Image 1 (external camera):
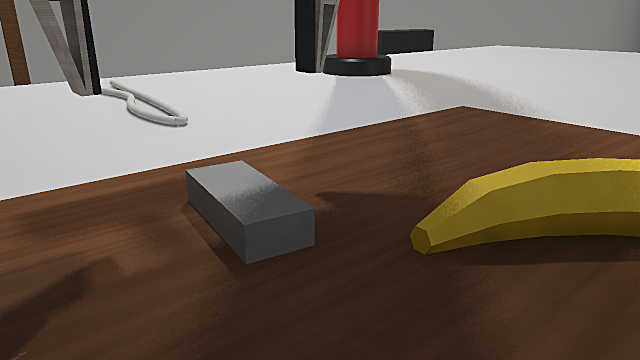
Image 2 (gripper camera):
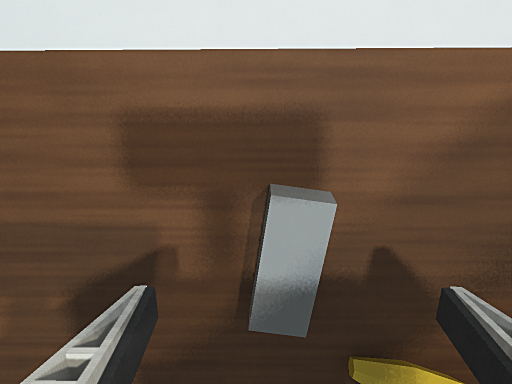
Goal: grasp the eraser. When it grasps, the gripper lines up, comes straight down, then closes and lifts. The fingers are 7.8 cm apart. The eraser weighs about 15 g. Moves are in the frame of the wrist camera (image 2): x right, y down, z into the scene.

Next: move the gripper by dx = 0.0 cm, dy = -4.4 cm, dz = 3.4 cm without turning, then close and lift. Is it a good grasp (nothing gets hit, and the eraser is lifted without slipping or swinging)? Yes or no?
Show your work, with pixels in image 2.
Open fingertips: [183, 155] and [393, 155]
Their height above the table: 0.3 cm
Way in: clear.
Between the pads: nothing. They close 0.7 cm to the side of it.
Answer: No

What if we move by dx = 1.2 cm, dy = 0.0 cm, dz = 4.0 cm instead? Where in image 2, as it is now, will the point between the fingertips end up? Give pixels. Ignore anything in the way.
[316, 271]

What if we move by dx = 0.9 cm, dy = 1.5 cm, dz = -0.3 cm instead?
[331, 361]

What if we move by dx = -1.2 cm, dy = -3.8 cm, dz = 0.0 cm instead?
[253, 167]
